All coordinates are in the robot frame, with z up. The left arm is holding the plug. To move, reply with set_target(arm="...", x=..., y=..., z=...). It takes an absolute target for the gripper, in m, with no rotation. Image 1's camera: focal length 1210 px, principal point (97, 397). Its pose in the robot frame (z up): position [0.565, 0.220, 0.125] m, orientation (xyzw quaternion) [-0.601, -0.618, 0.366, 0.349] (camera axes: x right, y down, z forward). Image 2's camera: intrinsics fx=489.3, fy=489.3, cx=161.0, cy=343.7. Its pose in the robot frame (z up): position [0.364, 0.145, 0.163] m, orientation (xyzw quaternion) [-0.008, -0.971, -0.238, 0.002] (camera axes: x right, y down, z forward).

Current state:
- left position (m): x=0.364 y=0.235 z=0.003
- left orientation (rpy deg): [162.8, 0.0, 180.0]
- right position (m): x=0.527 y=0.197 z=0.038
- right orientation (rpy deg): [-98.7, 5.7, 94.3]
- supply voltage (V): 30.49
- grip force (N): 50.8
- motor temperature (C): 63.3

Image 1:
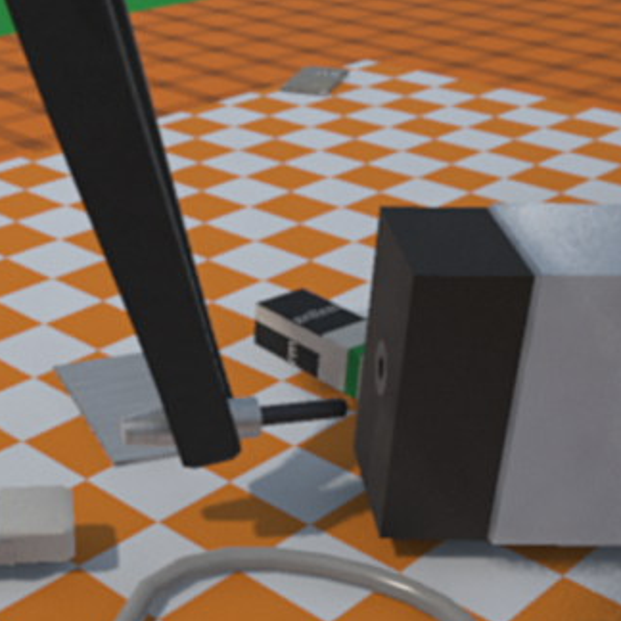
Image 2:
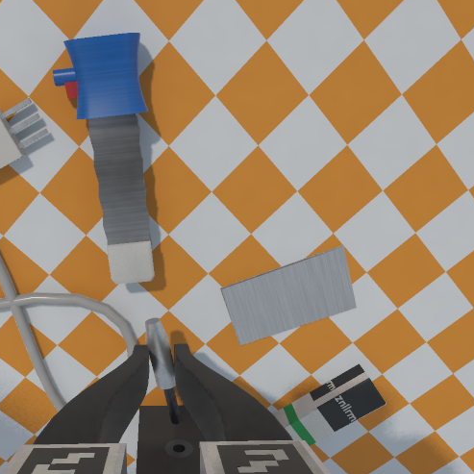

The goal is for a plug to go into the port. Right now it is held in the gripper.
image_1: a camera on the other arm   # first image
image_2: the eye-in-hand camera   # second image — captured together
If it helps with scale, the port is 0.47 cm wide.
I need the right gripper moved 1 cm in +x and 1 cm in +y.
set_target(arm="right", x=0.537, y=0.207, z=0.038)
